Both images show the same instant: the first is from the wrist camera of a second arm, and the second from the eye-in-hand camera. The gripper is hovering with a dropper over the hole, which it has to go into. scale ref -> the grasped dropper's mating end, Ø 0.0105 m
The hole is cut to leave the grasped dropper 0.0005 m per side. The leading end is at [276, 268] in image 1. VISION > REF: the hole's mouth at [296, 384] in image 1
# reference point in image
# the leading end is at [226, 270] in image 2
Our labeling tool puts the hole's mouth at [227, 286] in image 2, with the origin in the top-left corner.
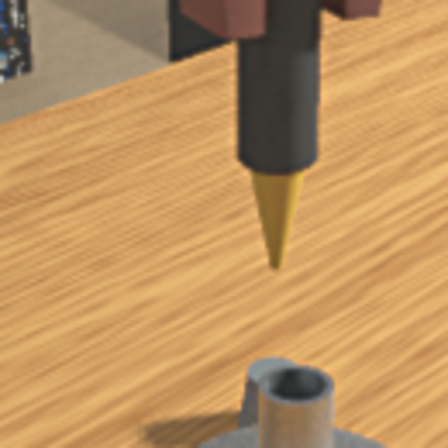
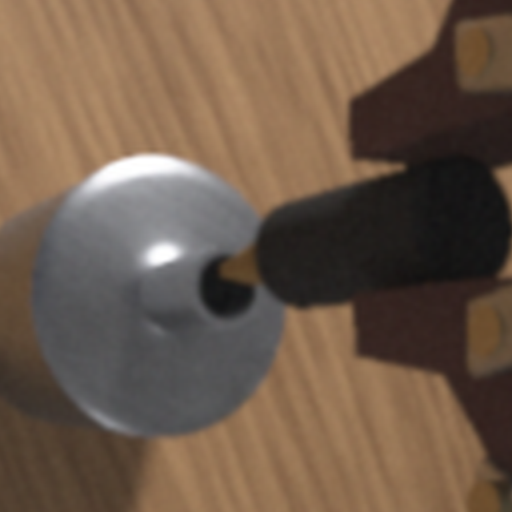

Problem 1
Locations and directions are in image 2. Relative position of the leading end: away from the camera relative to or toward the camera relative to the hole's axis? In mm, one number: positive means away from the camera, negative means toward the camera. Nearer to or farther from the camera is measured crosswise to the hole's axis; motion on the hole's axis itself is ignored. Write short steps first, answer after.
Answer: Image 2: leading end at [226, 270], hole at [227, 286]
Image 1: leading end at [276, 268], hole at [296, 384]
Let g be the gap along the axis, d the offset away from image 2's camera, and s the offset downward in image 2
s ≈ -2.6 mm
In image 2 it looks 0.3 mm out along the axis: 0.46 g + 0.89 d + 0.01 s = 0.3
In image 1 it looks 21.4 mm out along the axis: 0.84 g - 0.42 d - 0.33 s = 21.4
Solving: g = 19.6 mm, d = -9.8 mm
Answer: -9.8

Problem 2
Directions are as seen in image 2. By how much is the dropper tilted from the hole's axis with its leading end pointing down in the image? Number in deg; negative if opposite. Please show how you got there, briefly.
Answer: Leading end at [226, 270]
50 mm back along its center line: [426, 229]
If it were straight, that would be at [426, 232]
The difference has a component of 2.9 px up in the image
At about 9.06 px/mm, that's 2.9 / 9.06 = 0.3 mm
Its tail end leans asin(0.3 / 50) = 0° that way
Answer: 0

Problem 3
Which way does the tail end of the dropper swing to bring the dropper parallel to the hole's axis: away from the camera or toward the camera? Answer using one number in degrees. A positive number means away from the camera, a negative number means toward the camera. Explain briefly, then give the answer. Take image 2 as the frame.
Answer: If it were straight, the dropper would be seen about 27° from end-on
It's seen about 27° from end-on
Its tail end leans 27 - 27 = 0°
Answer: 0
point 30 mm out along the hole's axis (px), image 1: [297, 239]
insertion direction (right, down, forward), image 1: [0.04, 0.89, 0.46]
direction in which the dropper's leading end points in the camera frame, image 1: [0.03, 0.89, 0.46]
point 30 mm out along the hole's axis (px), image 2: [319, 272]
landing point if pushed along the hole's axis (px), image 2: [174, 280]
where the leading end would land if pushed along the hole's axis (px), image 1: [275, 358]

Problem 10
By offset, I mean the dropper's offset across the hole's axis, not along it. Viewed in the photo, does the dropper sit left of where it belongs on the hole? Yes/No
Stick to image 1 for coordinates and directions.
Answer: Yes

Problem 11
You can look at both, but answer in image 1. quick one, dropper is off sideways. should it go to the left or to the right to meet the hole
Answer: to the right
